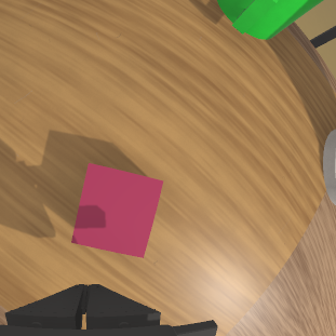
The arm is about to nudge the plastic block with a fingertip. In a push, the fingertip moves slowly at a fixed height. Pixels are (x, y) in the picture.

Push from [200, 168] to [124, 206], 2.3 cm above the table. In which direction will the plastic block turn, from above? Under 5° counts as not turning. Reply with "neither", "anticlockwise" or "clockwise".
anticlockwise
